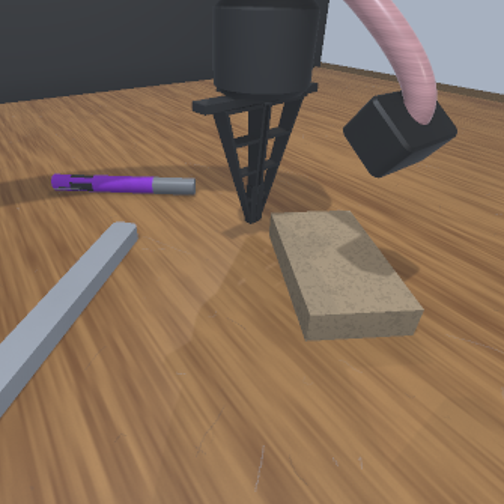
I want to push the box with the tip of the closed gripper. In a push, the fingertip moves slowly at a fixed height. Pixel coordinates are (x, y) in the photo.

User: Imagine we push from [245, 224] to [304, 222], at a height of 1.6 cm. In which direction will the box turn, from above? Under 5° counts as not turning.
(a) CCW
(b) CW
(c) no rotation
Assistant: b
